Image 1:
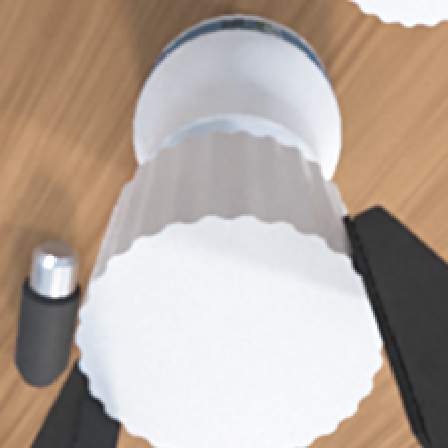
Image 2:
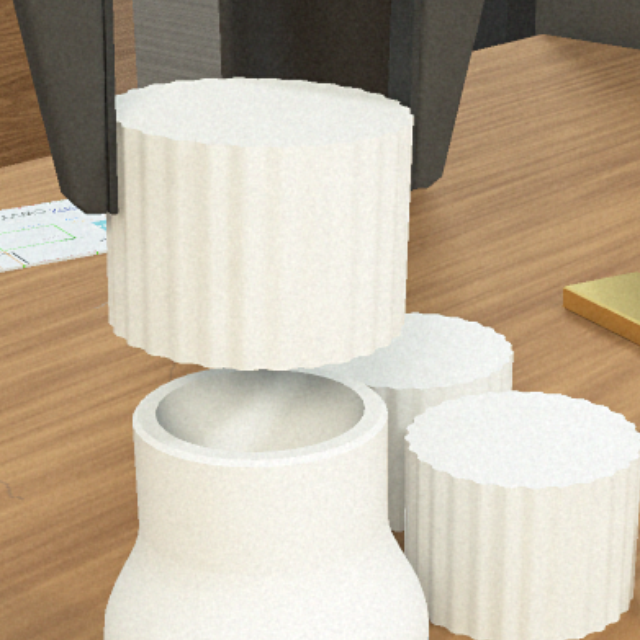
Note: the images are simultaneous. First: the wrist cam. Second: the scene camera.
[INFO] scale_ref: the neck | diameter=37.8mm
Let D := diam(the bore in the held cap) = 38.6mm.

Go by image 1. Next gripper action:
It's lined up and straight, so guide it straight on.
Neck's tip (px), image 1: [232, 206]
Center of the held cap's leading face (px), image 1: [230, 243]
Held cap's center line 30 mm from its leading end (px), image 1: [230, 349]
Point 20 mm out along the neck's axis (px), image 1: [229, 259]
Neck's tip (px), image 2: [260, 408]
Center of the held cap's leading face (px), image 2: [257, 317]
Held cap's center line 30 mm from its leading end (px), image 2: [259, 114]
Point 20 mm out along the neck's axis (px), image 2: [256, 281]
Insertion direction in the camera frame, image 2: [-0.01, 0.92, 0.40]
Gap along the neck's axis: 14.5 mm
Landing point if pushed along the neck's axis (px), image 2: [260, 408]
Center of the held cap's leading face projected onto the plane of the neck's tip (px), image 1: [232, 206]
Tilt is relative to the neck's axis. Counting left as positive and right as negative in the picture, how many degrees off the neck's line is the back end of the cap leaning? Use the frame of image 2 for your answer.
-2.1°
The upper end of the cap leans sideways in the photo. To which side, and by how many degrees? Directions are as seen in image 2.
Right, 2.1°
